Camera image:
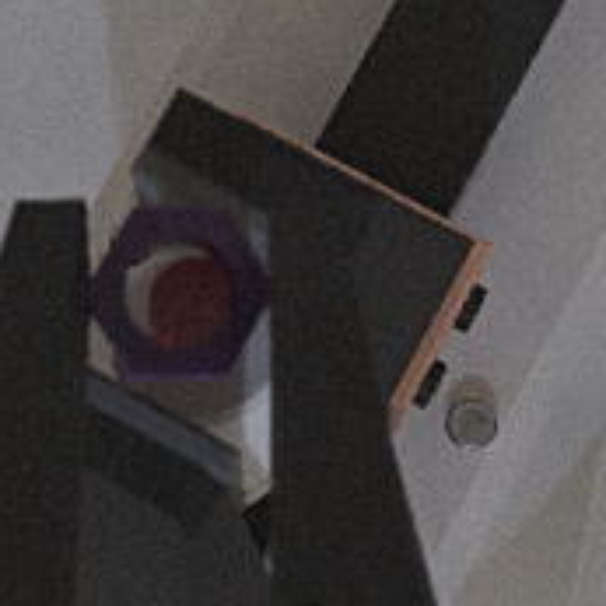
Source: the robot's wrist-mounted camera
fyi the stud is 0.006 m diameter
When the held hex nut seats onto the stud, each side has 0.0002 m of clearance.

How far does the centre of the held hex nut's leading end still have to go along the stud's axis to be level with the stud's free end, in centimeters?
Can't tell exactly from nearly end-on: probably 0.00 to 1.40 cm. A look from the side would settle it.
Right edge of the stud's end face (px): (244, 302)
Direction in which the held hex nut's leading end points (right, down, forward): [-0.08, 0.19, 0.98]
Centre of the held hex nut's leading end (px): (174, 297)

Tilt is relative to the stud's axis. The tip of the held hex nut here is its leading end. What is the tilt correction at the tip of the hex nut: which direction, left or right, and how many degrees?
Right, 6°

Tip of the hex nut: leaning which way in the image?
Left
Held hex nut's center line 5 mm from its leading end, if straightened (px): (171, 281)
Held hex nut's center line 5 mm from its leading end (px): (180, 290)
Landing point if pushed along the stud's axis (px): (175, 300)
